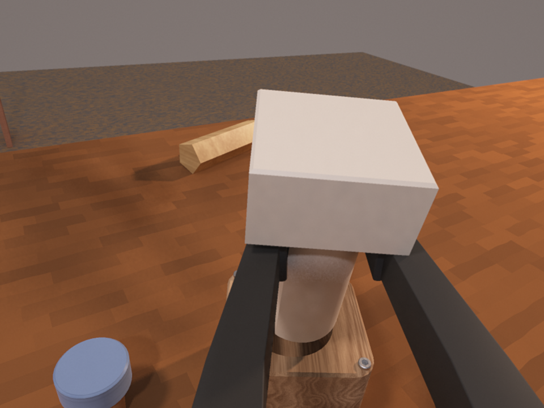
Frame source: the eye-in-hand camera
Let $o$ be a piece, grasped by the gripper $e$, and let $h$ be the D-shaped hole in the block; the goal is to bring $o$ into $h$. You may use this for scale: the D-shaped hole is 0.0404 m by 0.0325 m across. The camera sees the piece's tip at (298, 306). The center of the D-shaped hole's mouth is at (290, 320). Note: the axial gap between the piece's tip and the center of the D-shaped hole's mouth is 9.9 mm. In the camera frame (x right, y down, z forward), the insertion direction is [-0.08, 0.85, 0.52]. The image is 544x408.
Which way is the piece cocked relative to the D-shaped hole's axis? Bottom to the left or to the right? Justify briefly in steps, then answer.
Bottom at (298, 306)
50 mm back along its center line: (314, 228)
If it were straight, that would be at (311, 215)
The difference has a component of 4.5 px to the right
At about 2.59 px/mm, that's 4.5 / 2.59 = 1.7 mm
Its top leans asin(1.7 / 50) = 2° that way, so its bottom points to the left
=> left
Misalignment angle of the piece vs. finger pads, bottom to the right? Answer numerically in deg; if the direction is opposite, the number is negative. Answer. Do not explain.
-6
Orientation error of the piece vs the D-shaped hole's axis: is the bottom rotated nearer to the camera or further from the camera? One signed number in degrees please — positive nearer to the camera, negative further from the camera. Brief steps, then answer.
If it were straight, the piece would be seen about 45° from end-on
It's seen about 37° from end-on
Its top leans 45 - 37 = 8° nearer to the camera, so its bottom points further from the camera
=> -8
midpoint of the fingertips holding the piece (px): (322, 213)
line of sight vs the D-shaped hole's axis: 43°
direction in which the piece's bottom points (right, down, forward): [-0.09, 0.76, 0.64]
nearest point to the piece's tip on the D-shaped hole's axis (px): (292, 305)
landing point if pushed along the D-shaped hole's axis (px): (295, 321)
